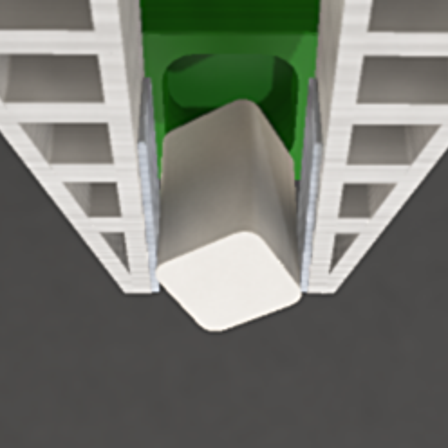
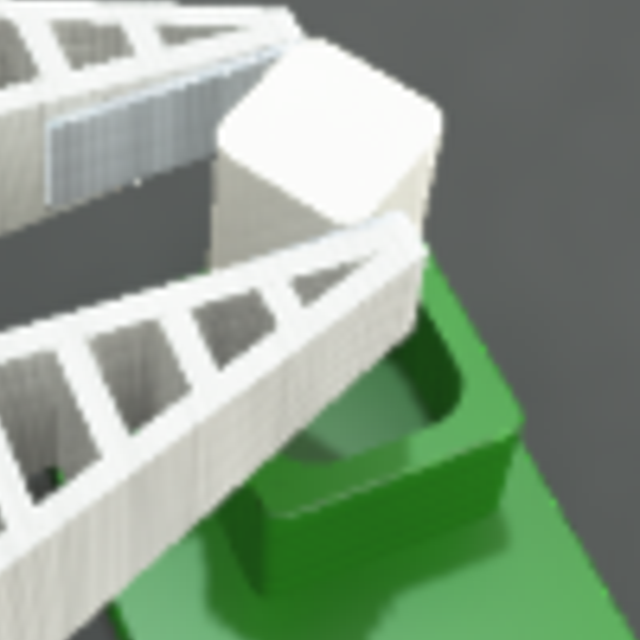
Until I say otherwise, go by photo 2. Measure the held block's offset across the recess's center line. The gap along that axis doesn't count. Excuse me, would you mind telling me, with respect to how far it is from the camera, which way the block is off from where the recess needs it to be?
Too near the camera

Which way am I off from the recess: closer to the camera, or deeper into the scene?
Closer to the camera.

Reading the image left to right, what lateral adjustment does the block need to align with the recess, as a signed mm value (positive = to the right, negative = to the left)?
+4.4 mm

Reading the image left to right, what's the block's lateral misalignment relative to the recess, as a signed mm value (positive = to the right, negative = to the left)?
-4.4 mm

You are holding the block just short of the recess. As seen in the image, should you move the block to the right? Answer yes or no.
Yes

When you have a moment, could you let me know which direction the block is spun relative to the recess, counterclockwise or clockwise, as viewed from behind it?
Counterclockwise

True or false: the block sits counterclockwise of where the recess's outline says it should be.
True.

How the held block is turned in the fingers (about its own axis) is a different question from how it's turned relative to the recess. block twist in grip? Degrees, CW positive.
-30°

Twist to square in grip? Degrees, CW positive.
+30°

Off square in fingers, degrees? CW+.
-30°
